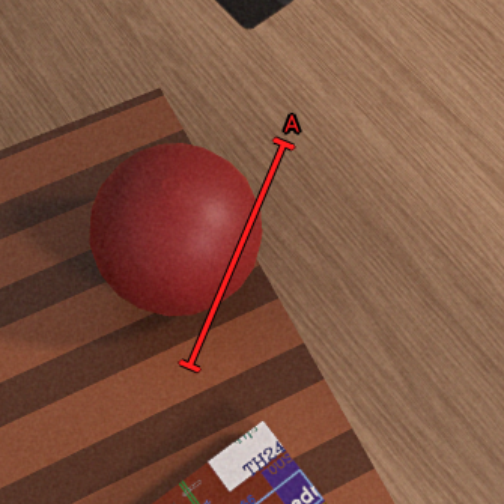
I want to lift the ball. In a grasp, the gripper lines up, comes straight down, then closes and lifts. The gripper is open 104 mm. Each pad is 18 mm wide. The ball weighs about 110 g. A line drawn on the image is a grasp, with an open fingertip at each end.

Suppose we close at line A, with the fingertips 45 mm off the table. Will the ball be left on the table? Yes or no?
Yes
